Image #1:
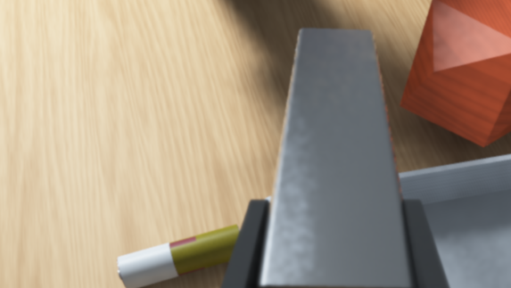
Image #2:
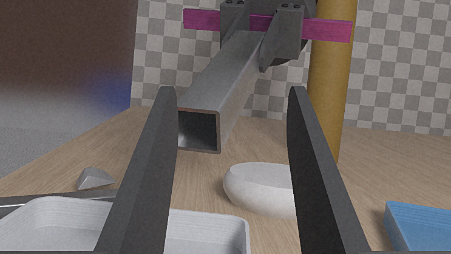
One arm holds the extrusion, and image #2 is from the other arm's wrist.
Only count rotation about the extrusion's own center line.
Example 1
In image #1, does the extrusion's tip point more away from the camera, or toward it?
away
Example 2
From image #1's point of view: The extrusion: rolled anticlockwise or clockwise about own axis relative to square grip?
clockwise
